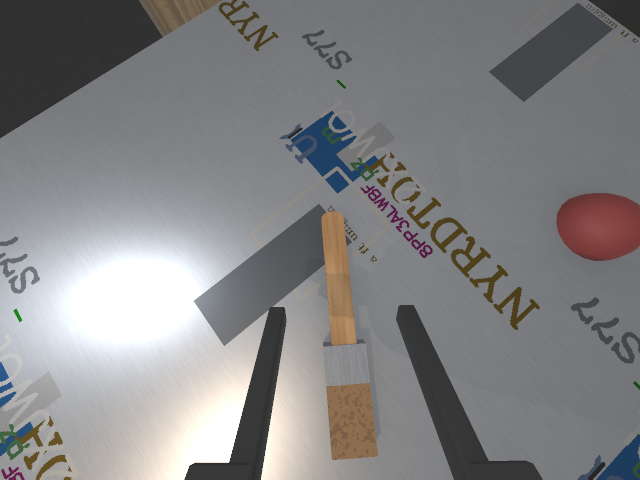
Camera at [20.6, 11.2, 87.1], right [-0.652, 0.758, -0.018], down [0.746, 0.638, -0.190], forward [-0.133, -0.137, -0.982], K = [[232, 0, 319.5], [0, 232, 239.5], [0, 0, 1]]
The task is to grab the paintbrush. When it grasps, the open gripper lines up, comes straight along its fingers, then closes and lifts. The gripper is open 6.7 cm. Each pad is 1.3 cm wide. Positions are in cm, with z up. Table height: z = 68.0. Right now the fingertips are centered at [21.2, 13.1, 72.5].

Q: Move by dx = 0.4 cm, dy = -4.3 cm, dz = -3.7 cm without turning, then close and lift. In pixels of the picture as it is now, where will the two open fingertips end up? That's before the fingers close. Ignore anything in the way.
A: [249, 274] and [334, 273]

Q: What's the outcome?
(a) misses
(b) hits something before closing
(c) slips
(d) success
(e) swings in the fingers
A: b
